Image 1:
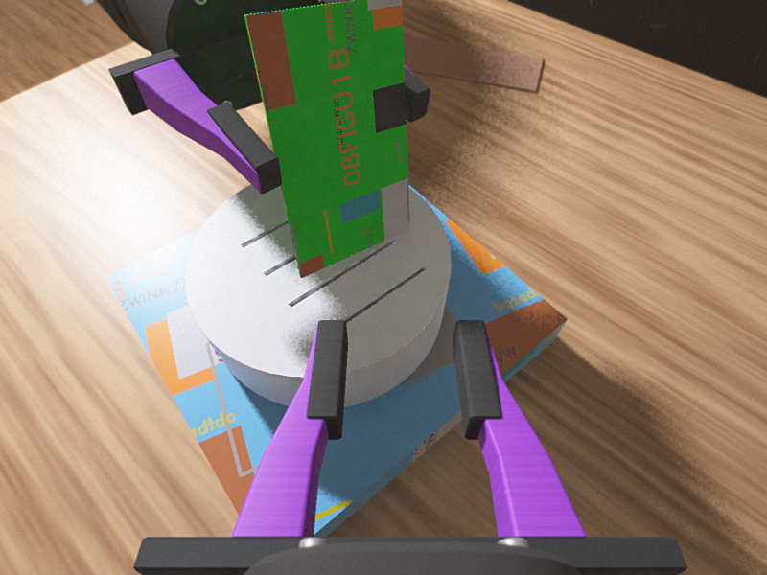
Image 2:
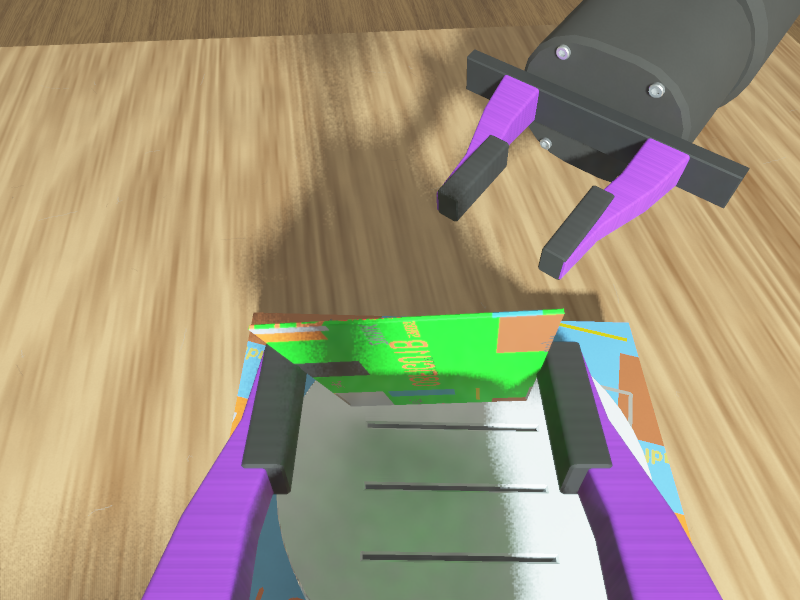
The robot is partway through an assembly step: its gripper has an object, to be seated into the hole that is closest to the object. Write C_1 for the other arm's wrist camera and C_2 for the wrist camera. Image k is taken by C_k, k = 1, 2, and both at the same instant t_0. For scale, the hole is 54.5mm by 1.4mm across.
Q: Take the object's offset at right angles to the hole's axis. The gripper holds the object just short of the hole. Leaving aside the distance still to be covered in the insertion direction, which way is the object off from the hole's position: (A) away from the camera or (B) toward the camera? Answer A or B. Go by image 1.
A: A
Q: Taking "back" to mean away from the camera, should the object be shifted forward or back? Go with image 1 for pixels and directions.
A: forward
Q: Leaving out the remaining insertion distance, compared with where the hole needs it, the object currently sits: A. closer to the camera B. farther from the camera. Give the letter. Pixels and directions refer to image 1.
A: B
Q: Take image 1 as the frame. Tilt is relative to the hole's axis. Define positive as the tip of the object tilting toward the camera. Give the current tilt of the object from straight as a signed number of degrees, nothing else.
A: 21
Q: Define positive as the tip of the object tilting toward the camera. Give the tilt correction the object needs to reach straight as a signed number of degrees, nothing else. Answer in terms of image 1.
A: -21
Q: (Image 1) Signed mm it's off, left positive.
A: -6 mm
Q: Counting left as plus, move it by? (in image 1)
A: 6 mm
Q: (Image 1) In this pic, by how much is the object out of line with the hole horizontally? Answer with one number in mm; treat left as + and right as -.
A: -6 mm
